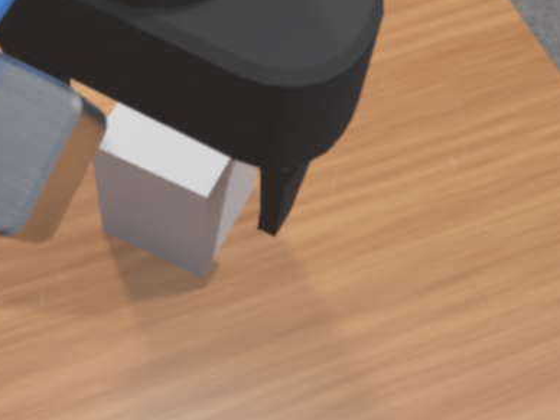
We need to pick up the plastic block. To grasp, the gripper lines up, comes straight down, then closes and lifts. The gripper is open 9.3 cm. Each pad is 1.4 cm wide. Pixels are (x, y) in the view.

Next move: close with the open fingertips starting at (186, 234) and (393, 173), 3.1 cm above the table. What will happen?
A finger hits the plastic block on the way in.
